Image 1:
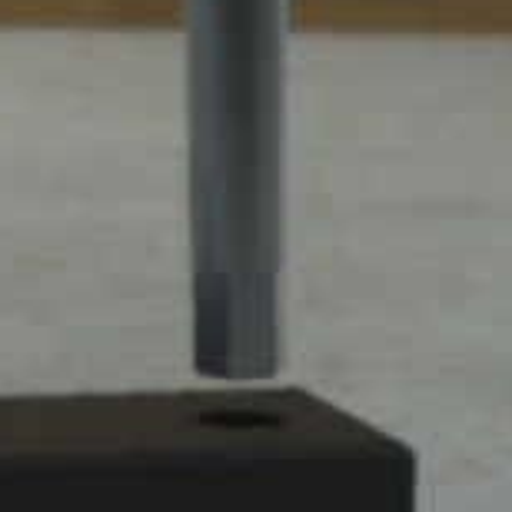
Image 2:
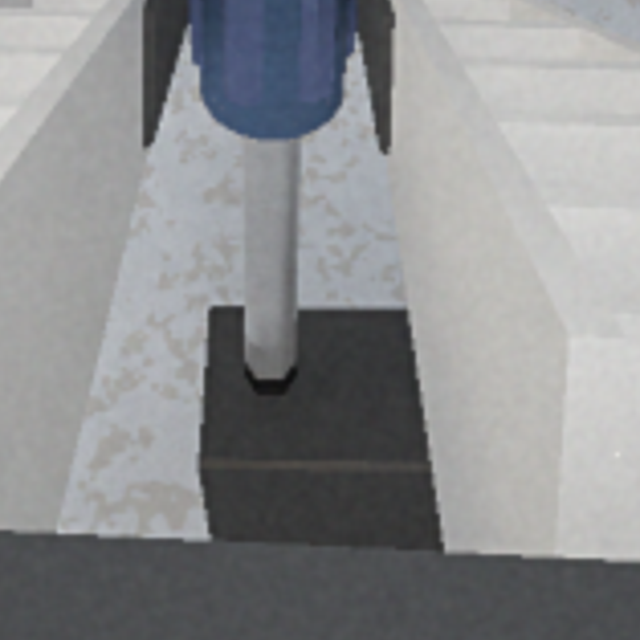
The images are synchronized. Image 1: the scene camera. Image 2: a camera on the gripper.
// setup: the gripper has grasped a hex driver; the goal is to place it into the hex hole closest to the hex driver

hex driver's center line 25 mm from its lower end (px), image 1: (236, 98)

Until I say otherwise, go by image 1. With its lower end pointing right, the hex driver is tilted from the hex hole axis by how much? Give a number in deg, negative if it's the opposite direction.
2
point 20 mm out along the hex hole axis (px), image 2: (265, 307)
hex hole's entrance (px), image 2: (270, 372)
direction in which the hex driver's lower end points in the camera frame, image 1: [0.01, 0.98, 0.21]
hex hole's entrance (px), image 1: (239, 419)
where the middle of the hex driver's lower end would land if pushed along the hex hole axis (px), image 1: (239, 418)

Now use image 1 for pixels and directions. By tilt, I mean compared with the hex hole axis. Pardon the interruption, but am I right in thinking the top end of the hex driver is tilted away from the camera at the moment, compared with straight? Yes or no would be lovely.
No

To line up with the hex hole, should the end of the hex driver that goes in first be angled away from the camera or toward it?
toward
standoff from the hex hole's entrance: 4.3 mm
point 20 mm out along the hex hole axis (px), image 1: (245, 200)
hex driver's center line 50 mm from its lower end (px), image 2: (271, 165)
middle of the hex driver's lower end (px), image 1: (240, 372)
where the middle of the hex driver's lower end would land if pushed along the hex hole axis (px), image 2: (270, 373)
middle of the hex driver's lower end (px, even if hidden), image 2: (269, 360)
